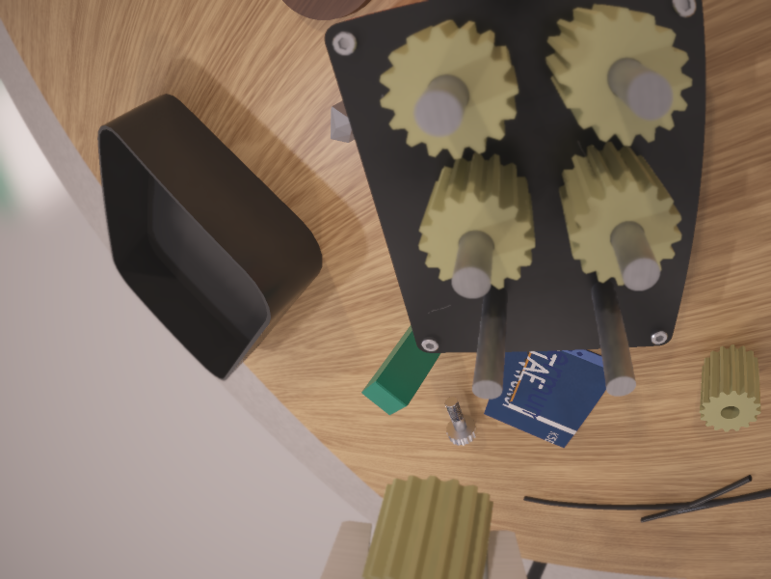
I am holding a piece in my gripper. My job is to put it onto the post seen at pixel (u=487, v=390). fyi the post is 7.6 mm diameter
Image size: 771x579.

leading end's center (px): x=439, y=498
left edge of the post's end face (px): x=472, y=388
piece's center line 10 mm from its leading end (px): x=431, y=536
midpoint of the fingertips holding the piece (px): x=428, y=530
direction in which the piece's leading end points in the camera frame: [0.23, -0.64, 0.73]
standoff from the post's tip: 25 mm

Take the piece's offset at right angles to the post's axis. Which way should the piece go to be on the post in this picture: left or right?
right

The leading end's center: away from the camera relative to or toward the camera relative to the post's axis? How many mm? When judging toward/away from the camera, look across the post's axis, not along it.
12 mm away

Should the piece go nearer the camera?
Yes
